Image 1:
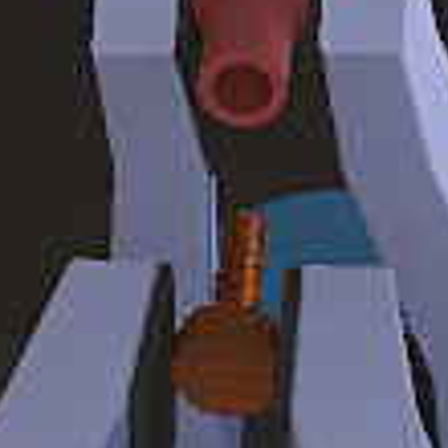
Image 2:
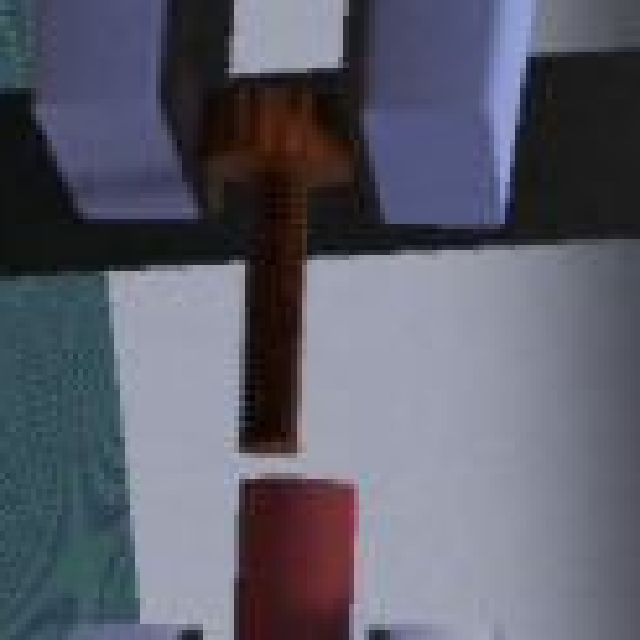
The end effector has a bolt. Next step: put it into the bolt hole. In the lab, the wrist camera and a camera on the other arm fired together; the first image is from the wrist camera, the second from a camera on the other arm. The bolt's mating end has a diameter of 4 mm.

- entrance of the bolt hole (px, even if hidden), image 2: [298, 484]
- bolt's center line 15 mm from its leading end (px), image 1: [232, 328]
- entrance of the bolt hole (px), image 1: [242, 89]
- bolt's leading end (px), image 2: [268, 452]
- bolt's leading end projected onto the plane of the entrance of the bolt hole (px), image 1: [244, 227]
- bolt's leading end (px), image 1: [244, 228]
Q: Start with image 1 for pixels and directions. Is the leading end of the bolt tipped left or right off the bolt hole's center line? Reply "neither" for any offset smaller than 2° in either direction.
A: neither
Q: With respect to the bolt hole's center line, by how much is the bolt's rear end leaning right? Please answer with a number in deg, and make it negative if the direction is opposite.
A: 0
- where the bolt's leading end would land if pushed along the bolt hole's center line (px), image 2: [268, 453]
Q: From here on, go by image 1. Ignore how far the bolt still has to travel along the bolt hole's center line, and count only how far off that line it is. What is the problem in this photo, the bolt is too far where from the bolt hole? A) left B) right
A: B
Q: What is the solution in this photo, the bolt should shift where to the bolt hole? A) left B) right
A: A
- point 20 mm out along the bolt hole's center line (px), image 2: [310, 183]
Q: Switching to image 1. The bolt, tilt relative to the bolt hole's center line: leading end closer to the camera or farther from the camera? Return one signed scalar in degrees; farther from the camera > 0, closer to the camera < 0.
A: 0
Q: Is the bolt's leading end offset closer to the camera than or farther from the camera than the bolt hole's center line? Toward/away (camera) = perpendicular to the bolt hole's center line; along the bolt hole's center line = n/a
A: farther
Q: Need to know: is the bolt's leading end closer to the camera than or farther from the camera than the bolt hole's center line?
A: farther
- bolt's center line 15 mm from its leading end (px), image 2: [277, 208]
